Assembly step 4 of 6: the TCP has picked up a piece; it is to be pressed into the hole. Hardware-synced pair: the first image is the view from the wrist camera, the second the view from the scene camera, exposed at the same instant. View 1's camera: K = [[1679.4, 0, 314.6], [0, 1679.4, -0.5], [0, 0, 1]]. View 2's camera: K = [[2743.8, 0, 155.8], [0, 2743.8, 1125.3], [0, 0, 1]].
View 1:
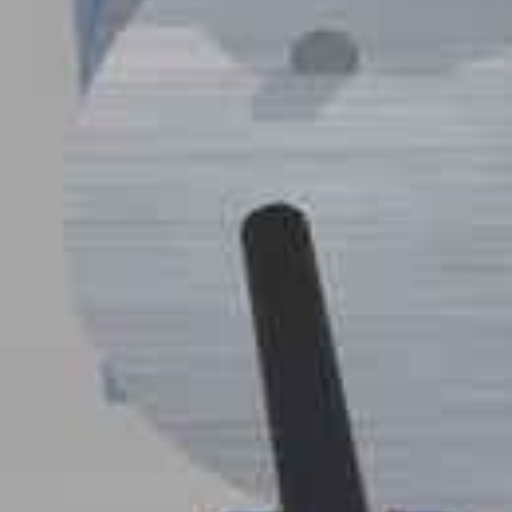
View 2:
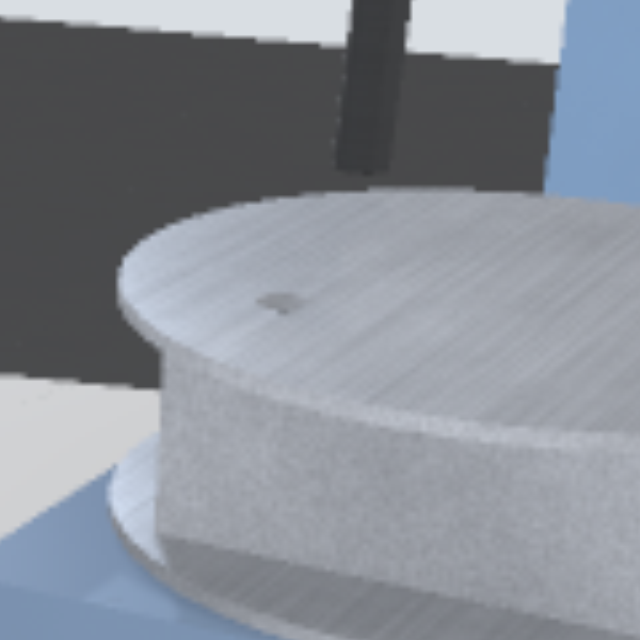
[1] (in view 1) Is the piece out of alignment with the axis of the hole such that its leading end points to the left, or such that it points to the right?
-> left

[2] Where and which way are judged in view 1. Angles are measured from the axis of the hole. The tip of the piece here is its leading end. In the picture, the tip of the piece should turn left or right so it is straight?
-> right

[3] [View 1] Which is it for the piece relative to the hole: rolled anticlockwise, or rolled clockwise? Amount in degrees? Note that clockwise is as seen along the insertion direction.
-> 0°

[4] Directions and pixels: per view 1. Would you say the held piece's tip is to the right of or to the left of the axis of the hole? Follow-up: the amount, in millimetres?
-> left, 6 mm

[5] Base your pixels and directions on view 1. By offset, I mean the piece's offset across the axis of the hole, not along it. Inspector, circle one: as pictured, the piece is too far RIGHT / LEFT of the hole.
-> Left

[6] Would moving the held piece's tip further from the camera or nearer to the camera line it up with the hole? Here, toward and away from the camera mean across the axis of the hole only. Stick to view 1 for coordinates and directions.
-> nearer

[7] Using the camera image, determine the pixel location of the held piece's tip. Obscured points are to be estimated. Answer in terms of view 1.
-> [274, 231]

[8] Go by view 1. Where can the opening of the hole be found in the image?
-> [324, 58]

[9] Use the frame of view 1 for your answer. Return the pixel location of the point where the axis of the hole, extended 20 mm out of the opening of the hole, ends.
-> [325, 149]

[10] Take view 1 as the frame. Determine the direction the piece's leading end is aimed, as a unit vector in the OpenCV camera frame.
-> [-0.13, -0.49, 0.86]

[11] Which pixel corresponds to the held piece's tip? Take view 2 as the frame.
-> [362, 171]

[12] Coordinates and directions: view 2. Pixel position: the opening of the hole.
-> [286, 302]

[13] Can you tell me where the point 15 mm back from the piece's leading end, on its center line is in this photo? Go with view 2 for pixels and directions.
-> [379, 46]

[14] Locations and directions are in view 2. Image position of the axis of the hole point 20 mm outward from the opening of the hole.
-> [297, 149]

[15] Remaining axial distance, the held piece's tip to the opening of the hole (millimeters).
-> 20 mm

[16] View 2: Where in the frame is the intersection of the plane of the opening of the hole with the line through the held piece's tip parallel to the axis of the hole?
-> [349, 327]

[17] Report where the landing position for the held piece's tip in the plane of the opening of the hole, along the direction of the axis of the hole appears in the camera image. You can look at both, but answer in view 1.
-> [277, 135]
